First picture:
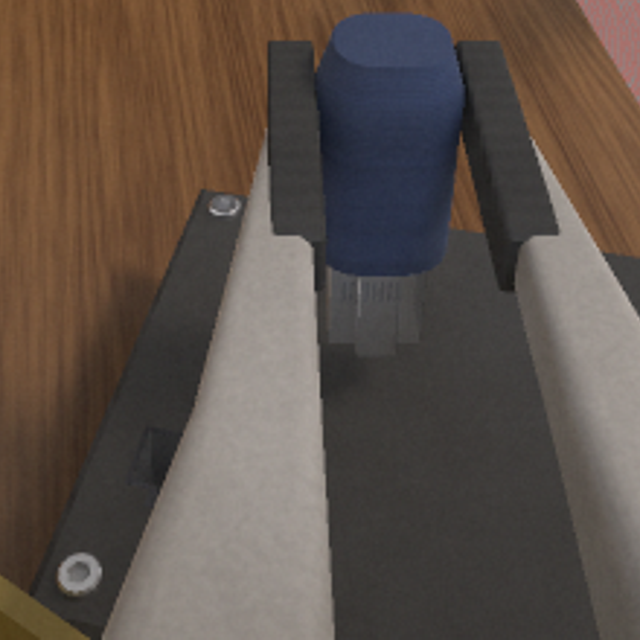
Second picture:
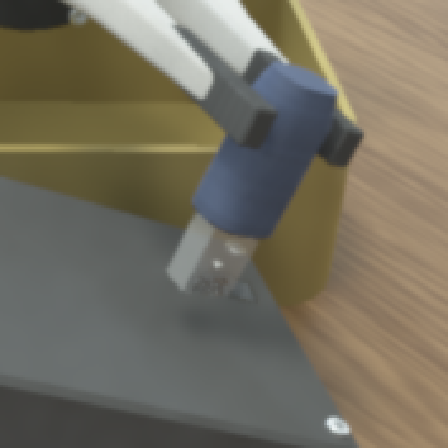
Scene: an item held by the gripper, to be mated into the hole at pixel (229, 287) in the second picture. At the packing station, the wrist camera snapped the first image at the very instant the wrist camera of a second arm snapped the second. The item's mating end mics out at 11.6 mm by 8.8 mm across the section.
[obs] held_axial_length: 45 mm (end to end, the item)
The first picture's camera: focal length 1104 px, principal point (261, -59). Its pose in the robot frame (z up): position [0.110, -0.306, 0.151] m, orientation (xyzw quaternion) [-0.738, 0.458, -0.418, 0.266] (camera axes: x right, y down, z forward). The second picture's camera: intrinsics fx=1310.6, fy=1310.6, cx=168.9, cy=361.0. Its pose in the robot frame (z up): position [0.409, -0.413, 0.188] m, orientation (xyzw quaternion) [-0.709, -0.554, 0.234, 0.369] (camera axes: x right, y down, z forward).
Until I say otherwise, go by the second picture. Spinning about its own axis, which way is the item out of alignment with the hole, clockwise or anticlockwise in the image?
It's out anticlockwise.

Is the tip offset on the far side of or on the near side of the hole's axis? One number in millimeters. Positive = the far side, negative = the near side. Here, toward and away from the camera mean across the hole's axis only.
-26.8

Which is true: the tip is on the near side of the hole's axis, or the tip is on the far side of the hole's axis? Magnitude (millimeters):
near side, 26.8 mm
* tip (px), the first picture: (372, 323)
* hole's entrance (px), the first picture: (187, 465)
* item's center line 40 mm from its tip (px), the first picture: (389, 75)
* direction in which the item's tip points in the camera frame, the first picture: [0.00, 0.87, 0.50]
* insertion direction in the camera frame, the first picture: [0.00, 0.88, 0.47]
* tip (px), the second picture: (196, 285)
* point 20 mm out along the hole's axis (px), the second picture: (274, 210)
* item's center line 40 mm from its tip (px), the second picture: (293, 102)
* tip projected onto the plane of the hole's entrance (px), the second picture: (176, 320)
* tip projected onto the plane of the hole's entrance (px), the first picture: (369, 371)
